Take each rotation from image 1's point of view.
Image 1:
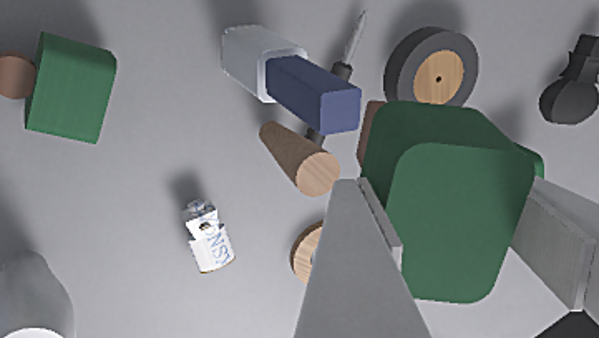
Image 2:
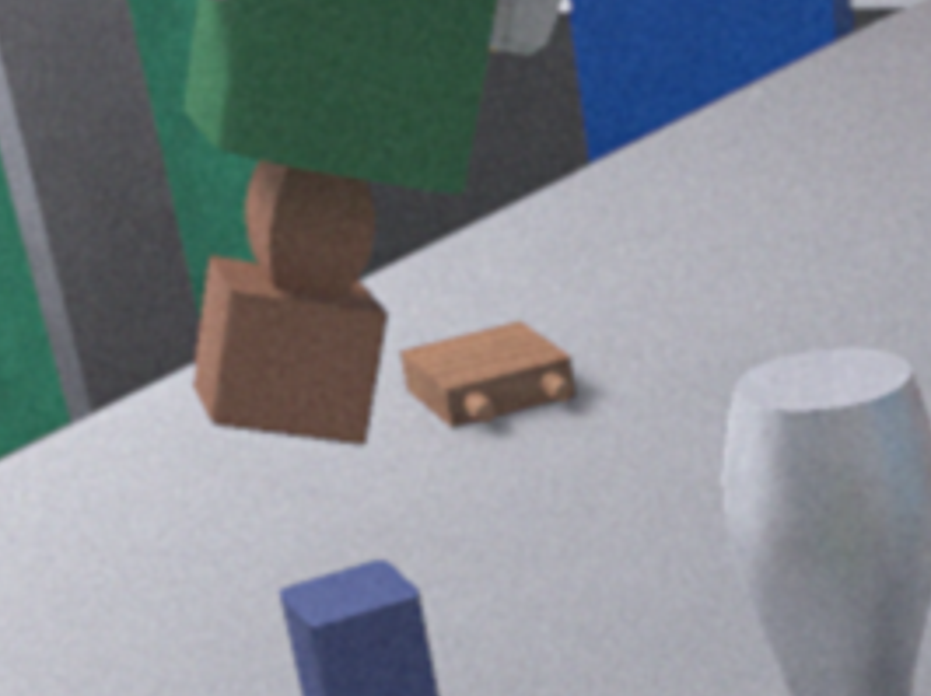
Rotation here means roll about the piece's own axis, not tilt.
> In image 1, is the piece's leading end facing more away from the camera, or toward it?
away

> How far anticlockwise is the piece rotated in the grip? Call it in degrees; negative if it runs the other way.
-8

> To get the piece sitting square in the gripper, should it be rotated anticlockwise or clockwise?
anticlockwise
